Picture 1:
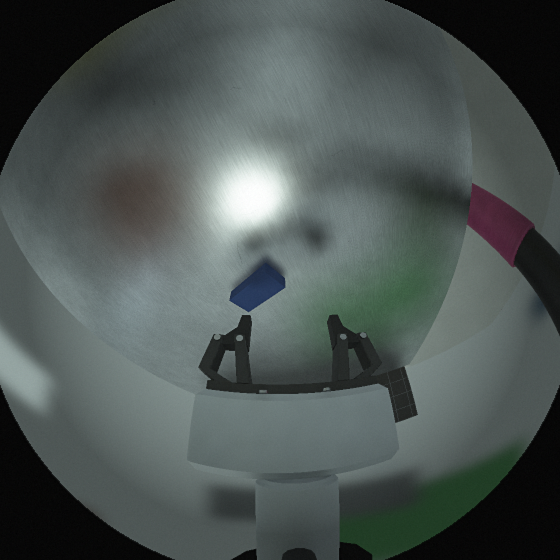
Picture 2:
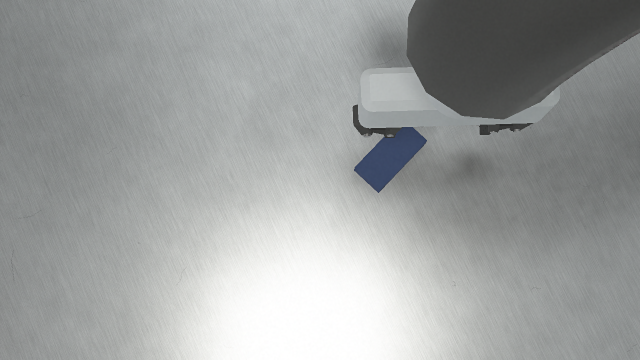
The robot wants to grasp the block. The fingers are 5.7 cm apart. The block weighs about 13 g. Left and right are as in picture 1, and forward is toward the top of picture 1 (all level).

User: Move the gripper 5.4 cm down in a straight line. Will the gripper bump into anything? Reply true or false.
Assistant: true
